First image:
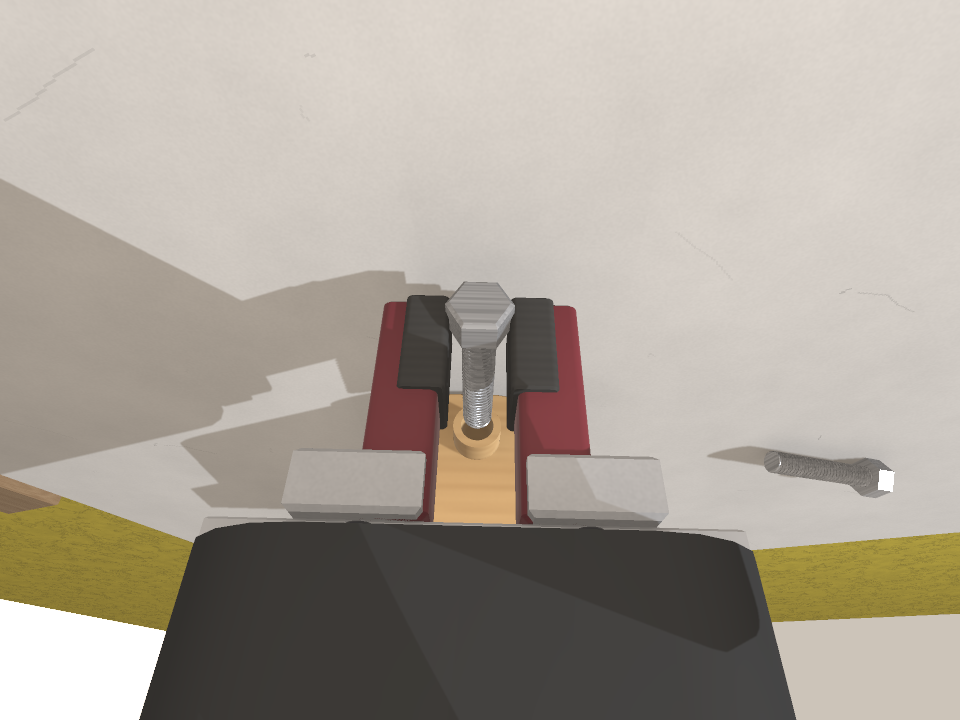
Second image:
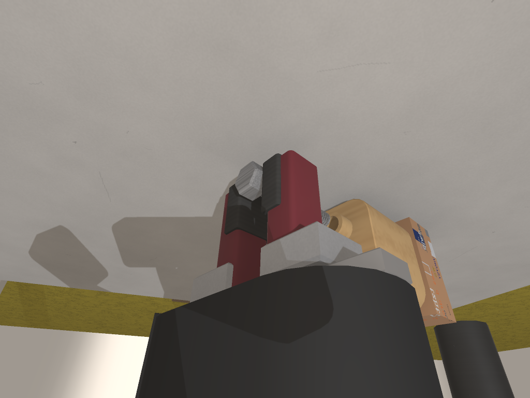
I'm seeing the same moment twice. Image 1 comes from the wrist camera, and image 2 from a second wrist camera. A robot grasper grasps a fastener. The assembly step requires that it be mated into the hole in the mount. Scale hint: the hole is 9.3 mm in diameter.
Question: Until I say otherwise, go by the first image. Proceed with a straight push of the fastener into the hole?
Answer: Yes. It's lined up and straight, so slide it straight in.
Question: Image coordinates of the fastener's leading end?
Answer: (477, 416)
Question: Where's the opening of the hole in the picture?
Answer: (477, 425)
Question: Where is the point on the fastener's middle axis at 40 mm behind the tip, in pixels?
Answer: (479, 328)
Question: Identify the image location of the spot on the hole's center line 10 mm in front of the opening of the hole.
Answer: (477, 408)
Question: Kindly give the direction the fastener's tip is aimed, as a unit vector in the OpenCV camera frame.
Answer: [-0.01, 0.57, 0.82]
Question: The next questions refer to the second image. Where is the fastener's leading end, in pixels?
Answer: (324, 220)
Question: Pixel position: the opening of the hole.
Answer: (330, 224)
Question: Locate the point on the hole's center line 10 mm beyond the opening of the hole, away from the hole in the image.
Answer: (317, 217)
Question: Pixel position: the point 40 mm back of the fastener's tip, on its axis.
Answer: (261, 185)
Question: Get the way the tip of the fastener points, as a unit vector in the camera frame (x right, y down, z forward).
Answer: [0.74, 0.40, 0.54]
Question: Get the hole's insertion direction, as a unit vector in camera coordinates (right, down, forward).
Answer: [0.74, 0.40, 0.54]
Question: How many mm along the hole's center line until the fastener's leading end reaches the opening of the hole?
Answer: 5 mm
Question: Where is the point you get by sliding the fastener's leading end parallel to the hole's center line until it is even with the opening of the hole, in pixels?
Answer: (330, 224)
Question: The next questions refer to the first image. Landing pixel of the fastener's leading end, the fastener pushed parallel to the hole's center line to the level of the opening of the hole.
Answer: (477, 424)
